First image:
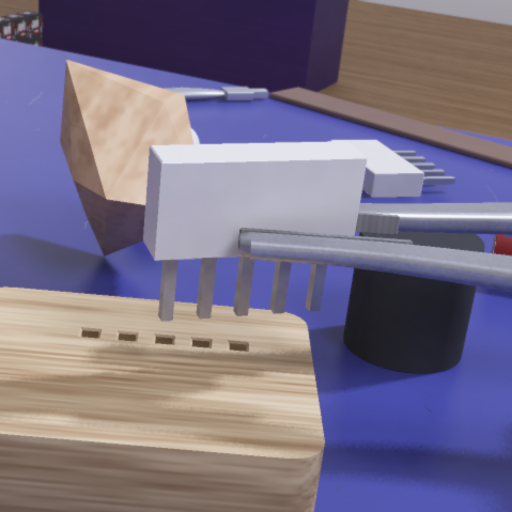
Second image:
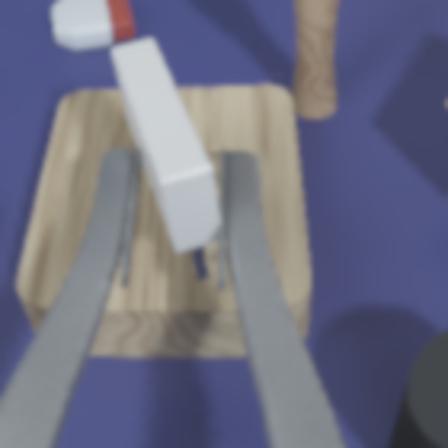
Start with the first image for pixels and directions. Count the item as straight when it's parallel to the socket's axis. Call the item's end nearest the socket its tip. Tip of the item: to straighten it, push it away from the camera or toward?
Toward
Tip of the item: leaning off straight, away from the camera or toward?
Away
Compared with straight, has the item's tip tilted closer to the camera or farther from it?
Farther from the camera.
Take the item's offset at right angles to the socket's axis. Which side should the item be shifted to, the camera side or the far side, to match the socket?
The far side, 7.1 mm.
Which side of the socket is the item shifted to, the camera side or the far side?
The camera side, 7.1 mm.
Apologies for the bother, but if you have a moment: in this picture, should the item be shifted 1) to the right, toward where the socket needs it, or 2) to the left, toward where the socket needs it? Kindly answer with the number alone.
2
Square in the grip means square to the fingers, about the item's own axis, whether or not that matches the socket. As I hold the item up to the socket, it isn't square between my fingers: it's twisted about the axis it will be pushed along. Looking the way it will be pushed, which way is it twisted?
Counterclockwise
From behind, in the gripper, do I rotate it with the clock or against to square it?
with
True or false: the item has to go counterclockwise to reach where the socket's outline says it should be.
False.
